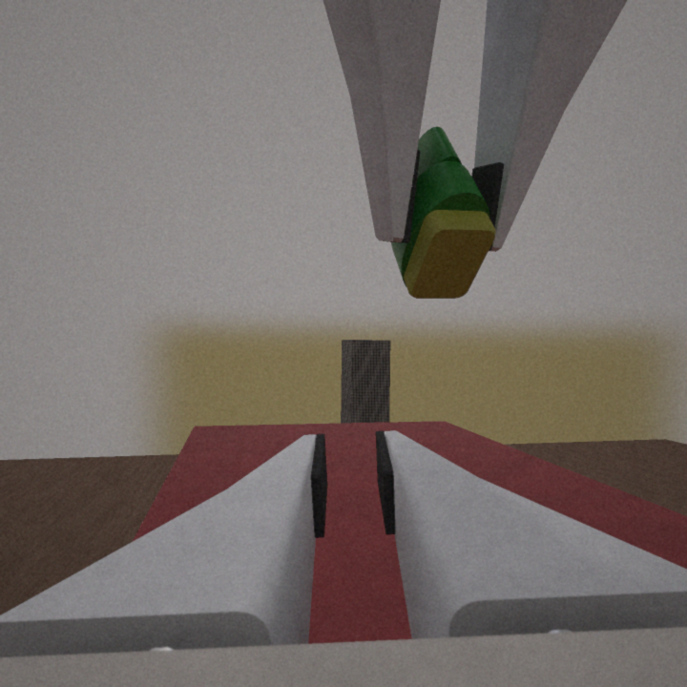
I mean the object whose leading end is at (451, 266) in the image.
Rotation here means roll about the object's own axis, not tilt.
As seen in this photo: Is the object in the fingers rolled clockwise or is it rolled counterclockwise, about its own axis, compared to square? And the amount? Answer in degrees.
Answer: 5° counterclockwise

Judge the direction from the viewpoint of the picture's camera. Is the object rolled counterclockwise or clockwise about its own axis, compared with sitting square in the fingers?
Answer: counterclockwise

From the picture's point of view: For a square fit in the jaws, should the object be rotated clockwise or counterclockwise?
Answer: clockwise

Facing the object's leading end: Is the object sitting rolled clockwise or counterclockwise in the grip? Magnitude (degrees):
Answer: 5° counterclockwise
